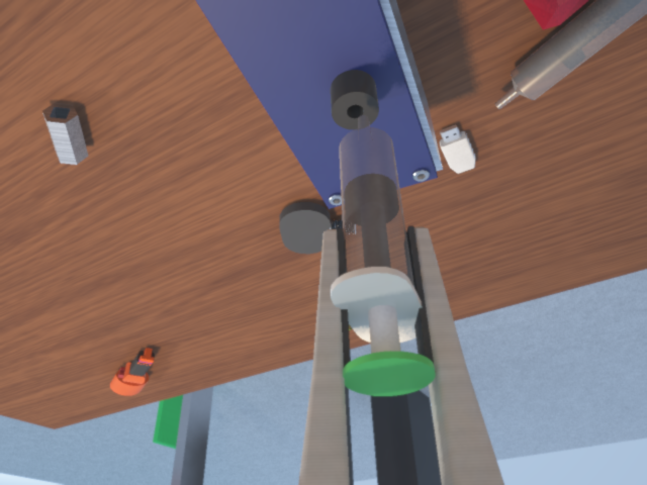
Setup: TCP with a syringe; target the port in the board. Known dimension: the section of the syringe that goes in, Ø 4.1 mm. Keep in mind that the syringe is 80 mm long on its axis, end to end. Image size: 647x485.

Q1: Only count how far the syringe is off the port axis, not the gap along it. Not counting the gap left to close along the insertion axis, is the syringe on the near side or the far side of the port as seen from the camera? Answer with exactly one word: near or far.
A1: near
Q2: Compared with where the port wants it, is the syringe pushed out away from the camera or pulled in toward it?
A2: Pulled in
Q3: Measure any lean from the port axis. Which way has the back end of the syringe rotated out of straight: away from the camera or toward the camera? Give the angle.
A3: Toward the camera, 2°
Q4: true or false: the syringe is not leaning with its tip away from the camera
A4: false
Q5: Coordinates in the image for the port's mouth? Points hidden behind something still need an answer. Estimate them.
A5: [355, 111]
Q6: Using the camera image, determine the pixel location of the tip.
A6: [363, 119]
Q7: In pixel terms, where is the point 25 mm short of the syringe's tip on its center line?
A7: [369, 179]
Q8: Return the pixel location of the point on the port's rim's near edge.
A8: [354, 104]
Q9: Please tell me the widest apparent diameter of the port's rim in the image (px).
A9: 17
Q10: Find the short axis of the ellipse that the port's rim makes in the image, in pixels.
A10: 13
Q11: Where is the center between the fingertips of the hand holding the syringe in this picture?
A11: [374, 235]
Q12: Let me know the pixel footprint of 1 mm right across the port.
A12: 3.3
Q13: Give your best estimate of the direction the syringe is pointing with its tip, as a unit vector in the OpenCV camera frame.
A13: [-0.01, -0.78, 0.62]
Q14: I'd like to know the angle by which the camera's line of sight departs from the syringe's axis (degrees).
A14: 38
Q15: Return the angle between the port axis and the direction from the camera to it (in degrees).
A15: 40
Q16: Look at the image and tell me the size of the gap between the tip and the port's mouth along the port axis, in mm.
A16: 6.4
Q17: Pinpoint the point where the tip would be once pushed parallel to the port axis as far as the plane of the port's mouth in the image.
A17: [361, 105]
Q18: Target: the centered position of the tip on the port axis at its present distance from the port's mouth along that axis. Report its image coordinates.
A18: [356, 125]
